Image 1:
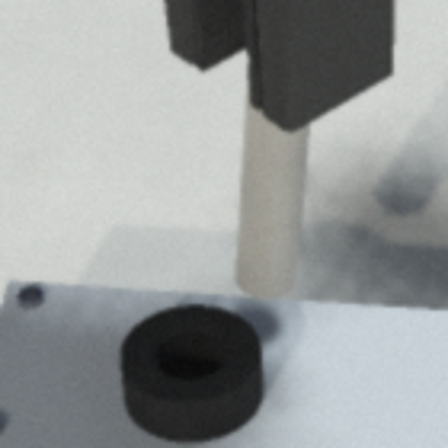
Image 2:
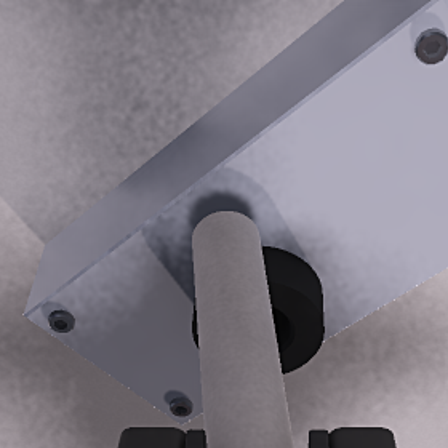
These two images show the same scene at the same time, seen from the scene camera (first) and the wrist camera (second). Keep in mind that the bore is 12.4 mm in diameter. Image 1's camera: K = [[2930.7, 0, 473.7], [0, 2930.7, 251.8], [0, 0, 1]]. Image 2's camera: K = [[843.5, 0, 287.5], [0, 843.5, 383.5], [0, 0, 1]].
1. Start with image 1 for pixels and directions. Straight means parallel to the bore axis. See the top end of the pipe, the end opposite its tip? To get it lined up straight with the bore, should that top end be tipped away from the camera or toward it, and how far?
Away from the camera, 4 degrees.
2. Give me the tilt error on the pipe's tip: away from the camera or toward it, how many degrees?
Away from the camera, 4°
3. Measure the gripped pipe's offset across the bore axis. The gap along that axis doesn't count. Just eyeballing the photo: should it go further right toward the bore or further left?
It should go further left.
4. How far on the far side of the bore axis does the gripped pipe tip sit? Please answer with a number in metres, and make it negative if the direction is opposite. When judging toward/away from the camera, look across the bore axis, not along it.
0.0173
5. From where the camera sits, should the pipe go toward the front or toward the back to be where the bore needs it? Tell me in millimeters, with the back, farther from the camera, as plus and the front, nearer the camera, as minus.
-17.3 mm
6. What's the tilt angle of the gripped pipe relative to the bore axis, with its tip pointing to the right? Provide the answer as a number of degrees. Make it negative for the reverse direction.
-5
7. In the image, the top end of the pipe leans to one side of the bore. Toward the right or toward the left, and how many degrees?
Toward the right, 5°
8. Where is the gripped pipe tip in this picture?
(266, 276)
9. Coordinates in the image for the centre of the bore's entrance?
(190, 352)
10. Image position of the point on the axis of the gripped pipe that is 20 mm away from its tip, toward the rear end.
(272, 197)
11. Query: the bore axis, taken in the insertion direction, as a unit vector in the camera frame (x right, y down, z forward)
[0.00, 0.75, 0.66]
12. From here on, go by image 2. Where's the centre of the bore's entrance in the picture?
(258, 332)
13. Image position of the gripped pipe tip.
(225, 239)
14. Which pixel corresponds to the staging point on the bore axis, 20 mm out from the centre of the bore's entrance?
(256, 411)
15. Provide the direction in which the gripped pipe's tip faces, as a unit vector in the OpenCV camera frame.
[-0.12, -0.70, 0.70]
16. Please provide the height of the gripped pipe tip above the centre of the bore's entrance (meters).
0.0008 m
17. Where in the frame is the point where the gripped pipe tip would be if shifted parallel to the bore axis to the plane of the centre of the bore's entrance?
(226, 237)
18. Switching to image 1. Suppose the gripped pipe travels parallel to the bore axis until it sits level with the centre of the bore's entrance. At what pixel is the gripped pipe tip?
(266, 280)
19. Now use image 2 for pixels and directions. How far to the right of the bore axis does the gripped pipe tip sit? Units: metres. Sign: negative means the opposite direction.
-0.0065
